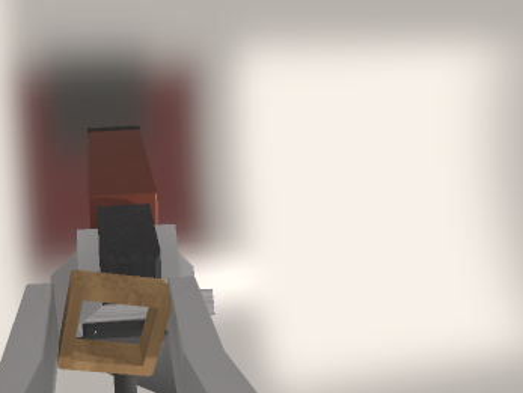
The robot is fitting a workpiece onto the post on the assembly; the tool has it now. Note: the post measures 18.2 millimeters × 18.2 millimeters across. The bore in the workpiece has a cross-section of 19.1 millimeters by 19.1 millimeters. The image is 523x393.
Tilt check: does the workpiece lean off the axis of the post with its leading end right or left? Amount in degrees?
Left, 2.1 degrees

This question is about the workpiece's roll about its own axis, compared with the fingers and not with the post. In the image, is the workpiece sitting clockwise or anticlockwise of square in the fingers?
clockwise

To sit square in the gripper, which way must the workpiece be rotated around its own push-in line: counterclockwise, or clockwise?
It must be rotated counterclockwise, by 12.9 degrees.

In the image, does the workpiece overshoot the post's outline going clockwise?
Yes.

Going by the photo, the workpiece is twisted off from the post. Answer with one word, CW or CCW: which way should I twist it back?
CCW

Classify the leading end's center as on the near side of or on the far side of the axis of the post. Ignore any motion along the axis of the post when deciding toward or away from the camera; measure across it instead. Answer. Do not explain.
Near side

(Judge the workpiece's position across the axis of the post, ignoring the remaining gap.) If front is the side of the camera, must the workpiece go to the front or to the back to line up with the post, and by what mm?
To the back, 2 mm.

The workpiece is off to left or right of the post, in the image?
Left

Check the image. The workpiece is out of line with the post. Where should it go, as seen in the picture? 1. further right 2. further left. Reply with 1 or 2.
1
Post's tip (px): [131, 283]
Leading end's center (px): [111, 313]
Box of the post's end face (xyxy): [106, 261, 155, 303]
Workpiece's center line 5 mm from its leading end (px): [113, 325]
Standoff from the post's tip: 16 mm
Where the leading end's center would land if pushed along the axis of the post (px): [109, 278]
